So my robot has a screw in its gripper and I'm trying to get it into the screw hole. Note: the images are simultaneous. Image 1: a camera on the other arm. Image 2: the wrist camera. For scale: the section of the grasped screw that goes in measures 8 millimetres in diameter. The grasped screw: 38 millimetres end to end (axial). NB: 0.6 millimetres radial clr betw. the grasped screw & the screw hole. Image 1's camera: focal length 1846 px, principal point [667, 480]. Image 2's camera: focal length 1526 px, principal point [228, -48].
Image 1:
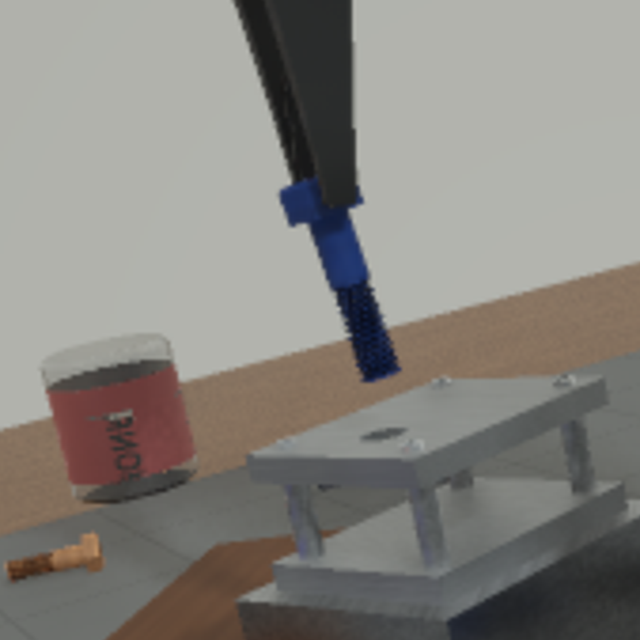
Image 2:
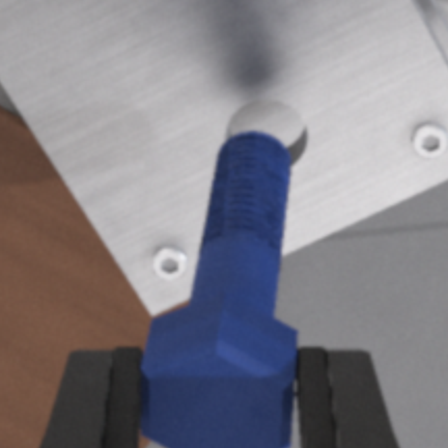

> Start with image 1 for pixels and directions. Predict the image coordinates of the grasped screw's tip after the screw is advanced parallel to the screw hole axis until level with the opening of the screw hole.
[393, 430]
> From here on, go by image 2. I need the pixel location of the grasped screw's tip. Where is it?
[254, 161]
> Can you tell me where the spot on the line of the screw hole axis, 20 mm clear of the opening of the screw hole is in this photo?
[266, 228]
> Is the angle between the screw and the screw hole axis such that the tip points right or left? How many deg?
Right, 4°
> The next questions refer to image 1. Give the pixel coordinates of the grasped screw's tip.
[382, 376]
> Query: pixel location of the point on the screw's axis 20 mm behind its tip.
[346, 272]
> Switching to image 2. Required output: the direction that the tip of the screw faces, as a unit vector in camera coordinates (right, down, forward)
[0.10, -0.43, 0.90]
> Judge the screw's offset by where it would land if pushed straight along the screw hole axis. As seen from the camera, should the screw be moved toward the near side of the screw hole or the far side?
far
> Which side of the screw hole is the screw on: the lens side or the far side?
the lens side
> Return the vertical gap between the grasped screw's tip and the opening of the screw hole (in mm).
10 mm
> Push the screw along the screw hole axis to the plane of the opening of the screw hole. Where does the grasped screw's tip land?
[255, 117]
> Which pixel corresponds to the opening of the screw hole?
[266, 137]
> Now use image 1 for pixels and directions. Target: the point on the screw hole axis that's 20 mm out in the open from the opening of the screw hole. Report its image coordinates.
[360, 328]
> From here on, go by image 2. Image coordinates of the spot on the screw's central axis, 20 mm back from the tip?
[236, 281]
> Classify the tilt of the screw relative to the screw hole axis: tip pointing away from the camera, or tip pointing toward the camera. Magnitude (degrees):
Toward, 6°
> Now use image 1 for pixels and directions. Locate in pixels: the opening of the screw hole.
[383, 434]
